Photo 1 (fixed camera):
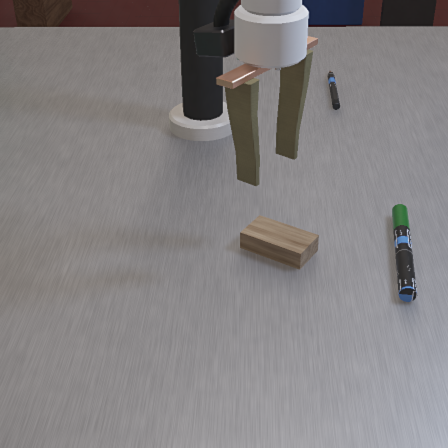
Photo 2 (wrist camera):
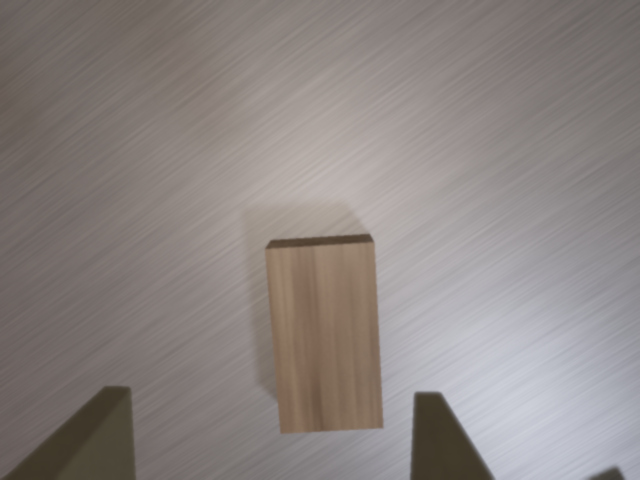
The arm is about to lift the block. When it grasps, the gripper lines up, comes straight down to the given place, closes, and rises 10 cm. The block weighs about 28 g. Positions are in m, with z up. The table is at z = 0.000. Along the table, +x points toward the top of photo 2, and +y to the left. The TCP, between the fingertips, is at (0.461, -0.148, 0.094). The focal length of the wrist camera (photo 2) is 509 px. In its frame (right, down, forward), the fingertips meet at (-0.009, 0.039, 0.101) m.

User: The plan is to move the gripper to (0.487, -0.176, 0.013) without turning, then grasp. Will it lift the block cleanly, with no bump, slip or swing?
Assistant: No.
